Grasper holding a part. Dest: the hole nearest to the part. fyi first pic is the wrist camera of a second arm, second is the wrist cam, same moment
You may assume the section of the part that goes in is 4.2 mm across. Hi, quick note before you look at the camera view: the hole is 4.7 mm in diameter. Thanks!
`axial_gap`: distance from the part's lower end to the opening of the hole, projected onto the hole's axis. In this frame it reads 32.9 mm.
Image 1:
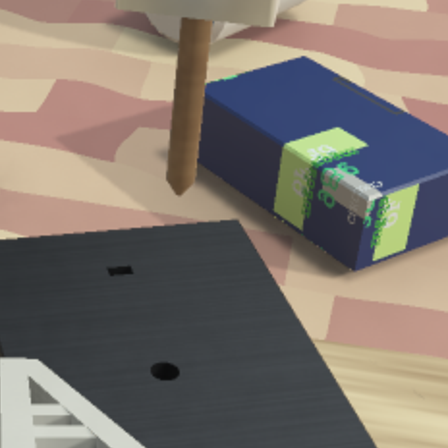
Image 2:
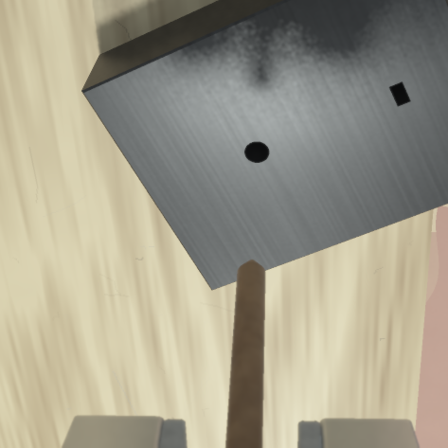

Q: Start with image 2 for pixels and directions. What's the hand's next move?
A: Shift the part 0.07 cm away from the camera. Then push it straight in.
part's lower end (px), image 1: (178, 193)
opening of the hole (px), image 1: (164, 371)
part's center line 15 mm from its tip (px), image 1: (188, 101)
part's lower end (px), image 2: (251, 262)
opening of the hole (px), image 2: (256, 152)
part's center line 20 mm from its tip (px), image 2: (247, 364)
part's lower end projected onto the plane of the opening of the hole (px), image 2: (256, 149)
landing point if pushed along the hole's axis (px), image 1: (160, 370)
